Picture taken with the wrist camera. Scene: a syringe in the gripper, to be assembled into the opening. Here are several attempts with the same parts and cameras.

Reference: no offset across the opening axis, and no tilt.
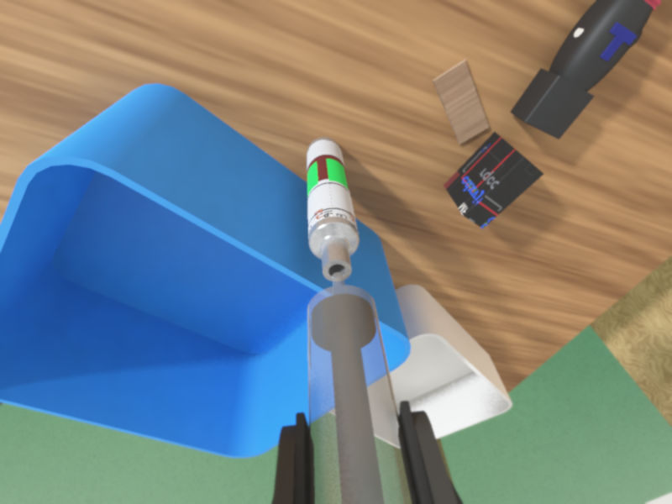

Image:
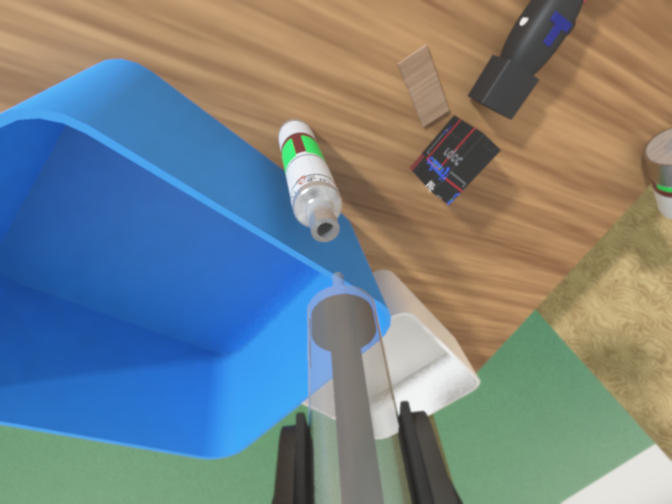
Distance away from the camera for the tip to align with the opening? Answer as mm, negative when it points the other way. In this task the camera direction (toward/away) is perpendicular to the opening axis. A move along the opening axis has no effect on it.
-9.6
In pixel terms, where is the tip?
[337, 276]
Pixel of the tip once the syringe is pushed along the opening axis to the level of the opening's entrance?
[330, 253]

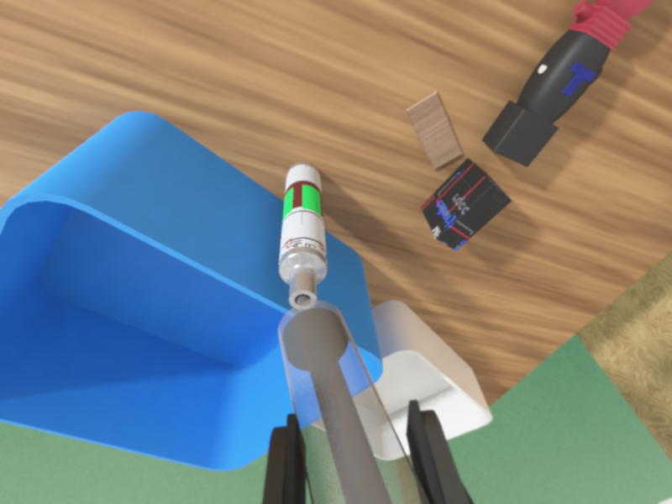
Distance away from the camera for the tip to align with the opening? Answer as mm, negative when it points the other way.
+3.1
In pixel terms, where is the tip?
[302, 300]
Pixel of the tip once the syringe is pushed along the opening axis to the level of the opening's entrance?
[302, 293]

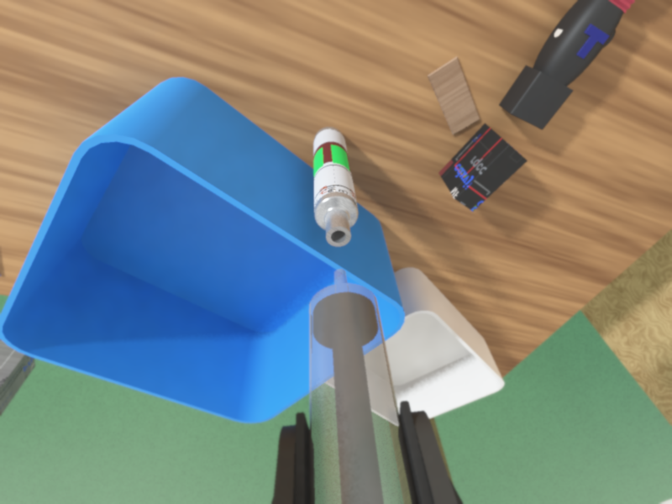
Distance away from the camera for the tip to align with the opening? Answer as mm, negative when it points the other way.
+4.1
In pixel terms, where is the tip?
[340, 272]
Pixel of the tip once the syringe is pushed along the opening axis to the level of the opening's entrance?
[335, 227]

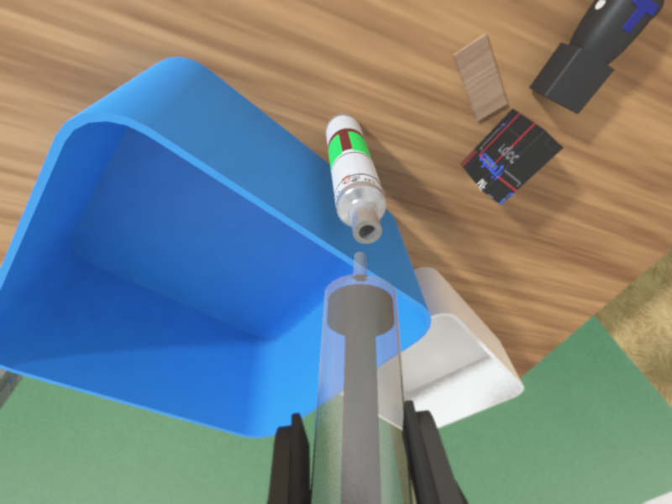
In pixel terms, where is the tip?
[360, 255]
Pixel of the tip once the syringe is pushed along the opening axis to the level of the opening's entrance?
[355, 232]

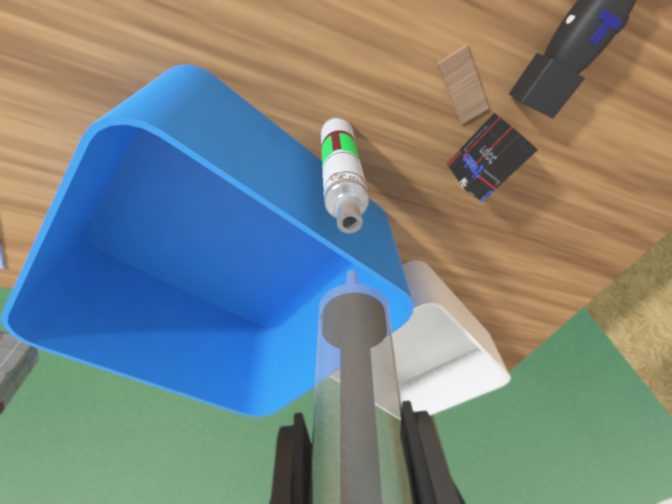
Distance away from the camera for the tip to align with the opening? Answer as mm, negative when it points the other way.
-1.4
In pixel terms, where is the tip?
[352, 274]
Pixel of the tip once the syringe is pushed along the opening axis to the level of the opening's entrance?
[346, 226]

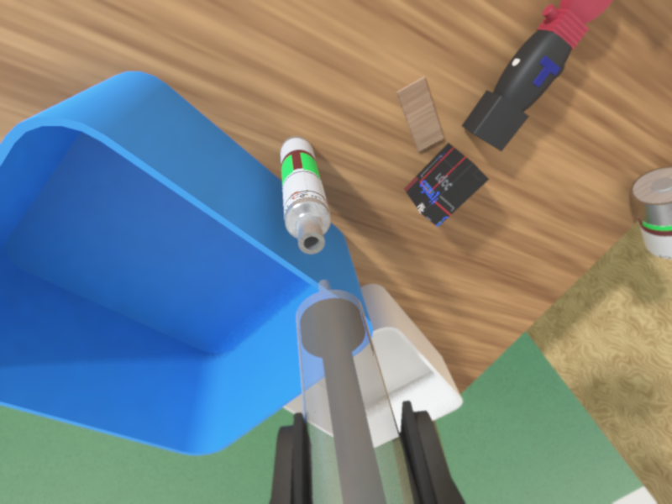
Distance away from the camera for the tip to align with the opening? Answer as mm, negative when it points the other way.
-3.9
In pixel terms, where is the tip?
[323, 283]
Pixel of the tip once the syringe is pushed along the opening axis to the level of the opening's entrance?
[317, 251]

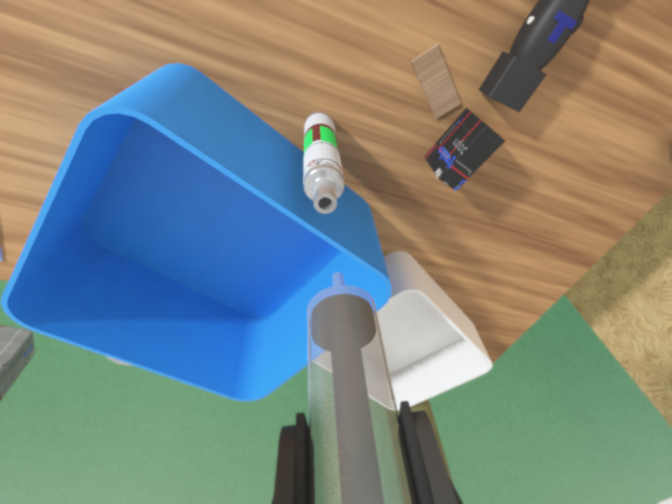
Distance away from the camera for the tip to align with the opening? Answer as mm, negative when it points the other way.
-2.3
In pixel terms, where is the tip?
[337, 276]
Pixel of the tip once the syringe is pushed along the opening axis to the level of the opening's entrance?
[330, 208]
